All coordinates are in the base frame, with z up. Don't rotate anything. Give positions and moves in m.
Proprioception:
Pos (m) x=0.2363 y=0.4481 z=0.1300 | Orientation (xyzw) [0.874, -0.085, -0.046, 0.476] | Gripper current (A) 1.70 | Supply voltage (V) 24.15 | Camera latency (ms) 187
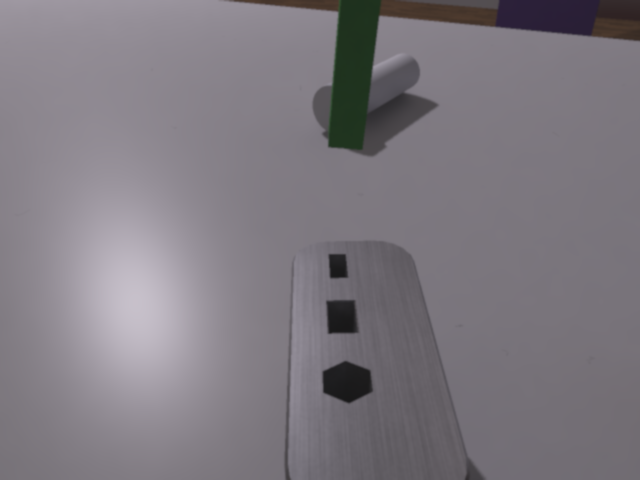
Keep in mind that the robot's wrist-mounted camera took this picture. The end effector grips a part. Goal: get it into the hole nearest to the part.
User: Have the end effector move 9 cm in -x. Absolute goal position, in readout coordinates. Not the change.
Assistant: x=0.1463 y=0.4481 z=0.1300

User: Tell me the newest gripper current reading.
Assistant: 1.70 A

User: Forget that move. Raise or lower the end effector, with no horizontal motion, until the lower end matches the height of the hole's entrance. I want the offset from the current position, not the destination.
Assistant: x=0.0000 y=0.0000 z=-0.0452
